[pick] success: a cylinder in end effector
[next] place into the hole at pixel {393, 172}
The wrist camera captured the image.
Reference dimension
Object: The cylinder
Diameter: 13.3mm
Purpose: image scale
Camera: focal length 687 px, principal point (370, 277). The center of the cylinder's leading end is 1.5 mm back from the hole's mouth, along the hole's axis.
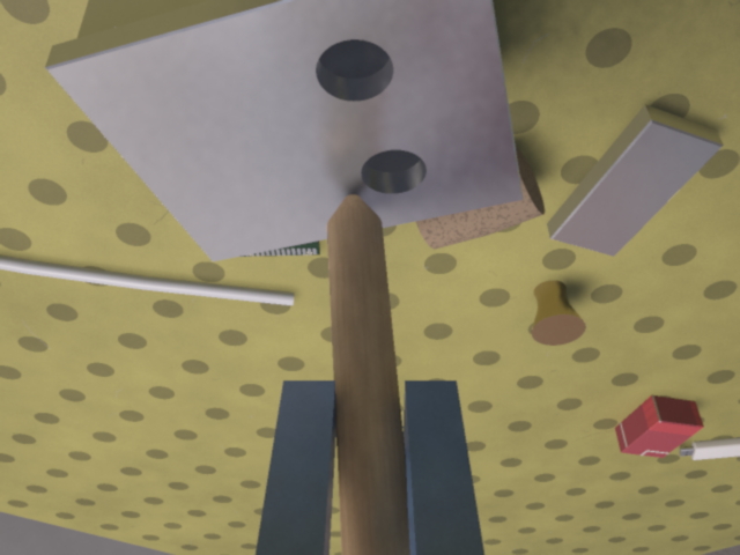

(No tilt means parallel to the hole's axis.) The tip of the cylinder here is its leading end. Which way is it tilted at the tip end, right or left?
left
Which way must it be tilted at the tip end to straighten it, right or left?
right
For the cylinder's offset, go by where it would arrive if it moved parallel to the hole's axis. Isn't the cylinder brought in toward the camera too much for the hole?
No
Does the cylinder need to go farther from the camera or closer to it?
Closer to the camera, by 7.7 mm.
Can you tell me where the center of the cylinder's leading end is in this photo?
(352, 200)
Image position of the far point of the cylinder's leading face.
(353, 205)
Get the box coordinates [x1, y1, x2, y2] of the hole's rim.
[361, 149, 426, 193]
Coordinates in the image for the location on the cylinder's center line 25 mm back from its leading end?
(358, 285)
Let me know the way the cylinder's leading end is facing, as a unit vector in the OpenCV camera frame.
[-0.07, -0.84, 0.55]
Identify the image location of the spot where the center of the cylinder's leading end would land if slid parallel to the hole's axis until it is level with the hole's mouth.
(352, 195)
